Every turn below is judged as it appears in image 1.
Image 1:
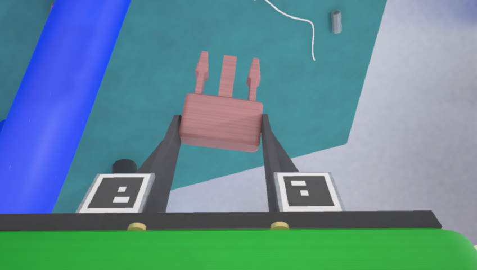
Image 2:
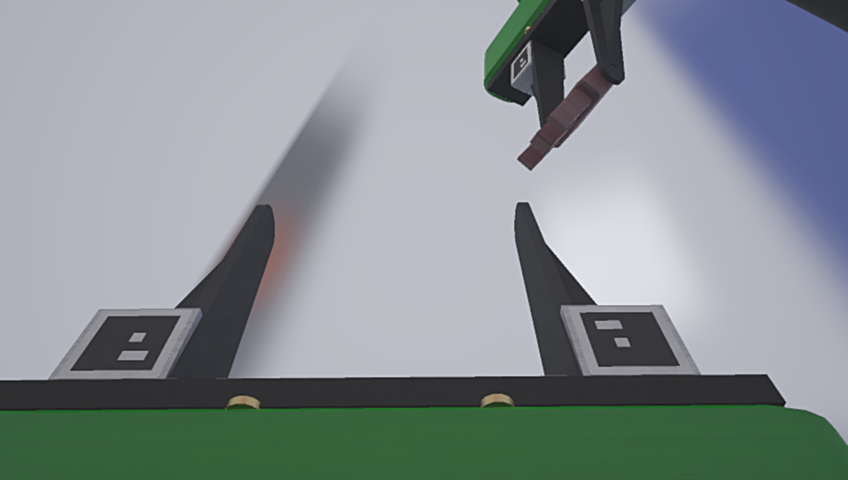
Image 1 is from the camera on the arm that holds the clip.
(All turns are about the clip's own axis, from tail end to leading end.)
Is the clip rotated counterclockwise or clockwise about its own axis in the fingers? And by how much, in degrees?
5° clockwise
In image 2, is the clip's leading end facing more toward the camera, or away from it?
toward
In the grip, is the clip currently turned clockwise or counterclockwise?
clockwise
